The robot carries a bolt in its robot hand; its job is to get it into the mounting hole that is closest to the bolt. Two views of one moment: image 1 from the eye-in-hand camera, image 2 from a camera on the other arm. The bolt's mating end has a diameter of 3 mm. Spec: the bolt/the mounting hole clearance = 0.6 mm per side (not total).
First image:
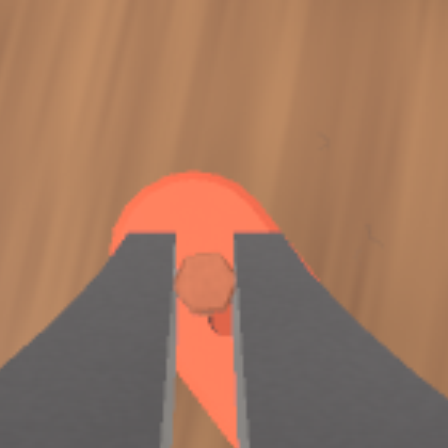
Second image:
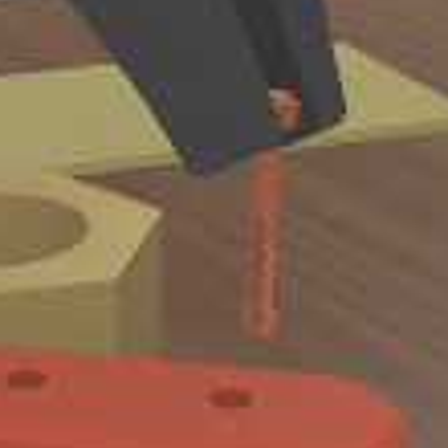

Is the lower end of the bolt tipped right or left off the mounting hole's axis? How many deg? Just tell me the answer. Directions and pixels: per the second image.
0°

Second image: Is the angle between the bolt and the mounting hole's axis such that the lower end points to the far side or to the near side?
Far side

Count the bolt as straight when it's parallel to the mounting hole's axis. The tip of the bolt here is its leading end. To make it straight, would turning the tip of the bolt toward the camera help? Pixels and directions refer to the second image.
Yes
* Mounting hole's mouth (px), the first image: (227, 317)
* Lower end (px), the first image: (204, 302)
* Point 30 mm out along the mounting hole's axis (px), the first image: (221, 308)
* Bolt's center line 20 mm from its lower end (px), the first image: (205, 285)
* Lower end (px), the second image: (260, 330)
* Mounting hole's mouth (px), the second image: (231, 399)
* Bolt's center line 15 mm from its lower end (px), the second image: (265, 186)
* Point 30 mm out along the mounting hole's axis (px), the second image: (242, 104)
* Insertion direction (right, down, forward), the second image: [-0.01, 0.88, 0.48]
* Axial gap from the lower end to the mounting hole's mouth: 7 mm
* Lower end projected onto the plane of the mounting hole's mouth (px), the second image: (256, 397)
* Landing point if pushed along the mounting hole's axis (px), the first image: (207, 305)
